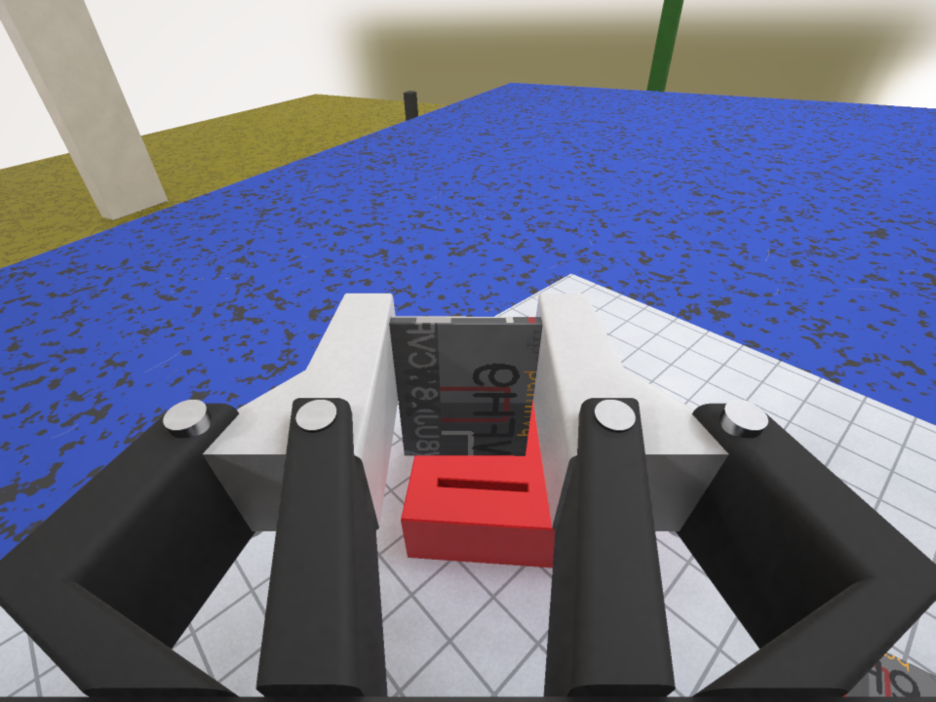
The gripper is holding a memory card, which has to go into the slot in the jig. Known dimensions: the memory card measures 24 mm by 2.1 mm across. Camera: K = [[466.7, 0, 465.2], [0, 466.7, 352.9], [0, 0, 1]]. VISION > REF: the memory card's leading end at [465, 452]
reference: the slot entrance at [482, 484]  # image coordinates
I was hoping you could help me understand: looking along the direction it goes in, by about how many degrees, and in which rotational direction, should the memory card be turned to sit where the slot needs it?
5° clockwise

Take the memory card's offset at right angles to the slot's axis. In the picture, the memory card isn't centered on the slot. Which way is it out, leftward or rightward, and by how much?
Leftward, 4 mm

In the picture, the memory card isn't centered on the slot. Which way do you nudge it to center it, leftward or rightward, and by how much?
Rightward, 4 mm

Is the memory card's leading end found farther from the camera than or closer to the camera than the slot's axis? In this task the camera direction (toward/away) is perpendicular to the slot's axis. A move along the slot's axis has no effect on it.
Closer

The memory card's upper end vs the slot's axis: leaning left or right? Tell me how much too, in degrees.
Right, 2°

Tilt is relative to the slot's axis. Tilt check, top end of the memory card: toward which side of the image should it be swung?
Left
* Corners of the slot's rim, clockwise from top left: [437, 478], [527, 483], [528, 491], [436, 486]
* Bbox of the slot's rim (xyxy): [436, 478, 528, 491]
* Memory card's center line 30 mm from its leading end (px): [465, 329]

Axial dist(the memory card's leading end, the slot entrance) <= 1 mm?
No
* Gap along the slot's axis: 32 mm
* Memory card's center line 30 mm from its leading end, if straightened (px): [460, 329]
